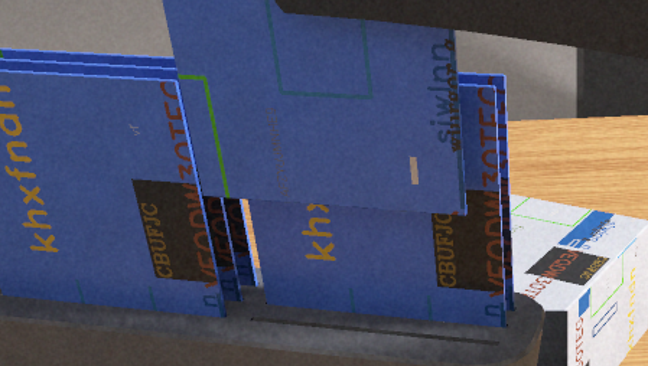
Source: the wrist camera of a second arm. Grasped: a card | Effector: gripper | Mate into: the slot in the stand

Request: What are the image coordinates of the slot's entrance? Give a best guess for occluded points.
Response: [372, 330]
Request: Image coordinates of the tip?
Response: [332, 205]
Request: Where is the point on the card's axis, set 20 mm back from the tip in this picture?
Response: [318, 105]
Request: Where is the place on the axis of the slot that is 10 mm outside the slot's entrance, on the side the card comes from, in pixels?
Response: [366, 289]
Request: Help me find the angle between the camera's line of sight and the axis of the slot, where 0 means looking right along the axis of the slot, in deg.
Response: 59
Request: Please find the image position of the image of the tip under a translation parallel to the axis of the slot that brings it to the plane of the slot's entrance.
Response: [349, 330]
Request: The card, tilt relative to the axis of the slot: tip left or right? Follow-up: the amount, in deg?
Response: 0°
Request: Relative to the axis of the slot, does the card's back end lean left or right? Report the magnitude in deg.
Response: 0°
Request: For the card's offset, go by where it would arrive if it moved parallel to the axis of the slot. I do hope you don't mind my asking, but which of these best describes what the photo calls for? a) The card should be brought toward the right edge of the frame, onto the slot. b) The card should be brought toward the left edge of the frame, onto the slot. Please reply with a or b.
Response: a
